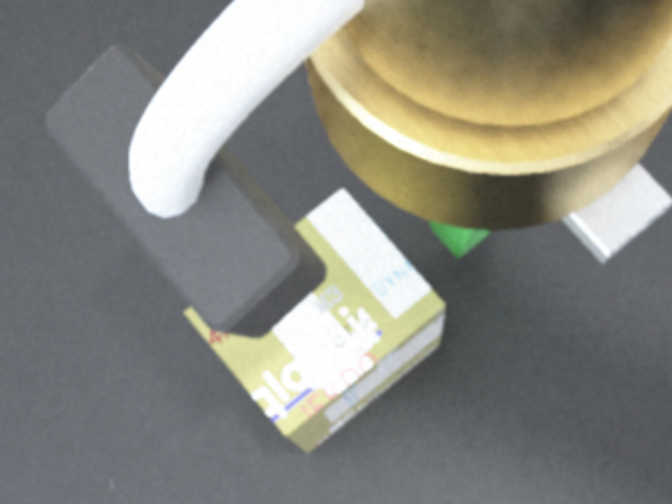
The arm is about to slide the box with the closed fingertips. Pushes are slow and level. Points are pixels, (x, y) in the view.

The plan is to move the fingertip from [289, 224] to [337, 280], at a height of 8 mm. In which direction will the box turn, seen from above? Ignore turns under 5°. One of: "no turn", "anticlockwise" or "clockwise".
clockwise
